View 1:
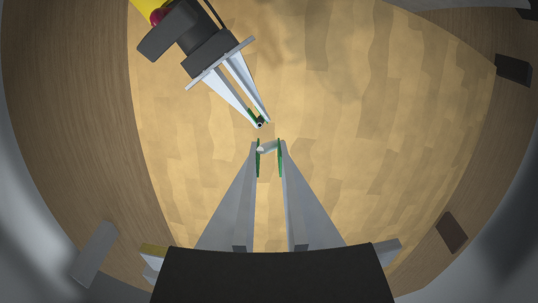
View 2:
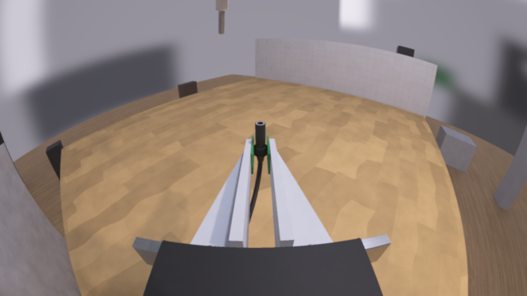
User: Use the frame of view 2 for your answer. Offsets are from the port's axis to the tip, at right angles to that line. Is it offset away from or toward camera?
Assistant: Away
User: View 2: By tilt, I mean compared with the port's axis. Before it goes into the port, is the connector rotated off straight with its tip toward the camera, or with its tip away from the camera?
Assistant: It's rotated with its tip away from the camera.
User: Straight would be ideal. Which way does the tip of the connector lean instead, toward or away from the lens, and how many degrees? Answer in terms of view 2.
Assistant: Away from the lens, 25°
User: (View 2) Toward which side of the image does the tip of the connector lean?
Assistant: Left
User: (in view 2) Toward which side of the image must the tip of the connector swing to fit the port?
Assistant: Right
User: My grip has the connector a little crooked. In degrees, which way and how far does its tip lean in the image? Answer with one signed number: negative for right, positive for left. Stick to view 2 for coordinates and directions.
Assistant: 4°
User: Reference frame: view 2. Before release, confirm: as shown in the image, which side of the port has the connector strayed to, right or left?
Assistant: Left
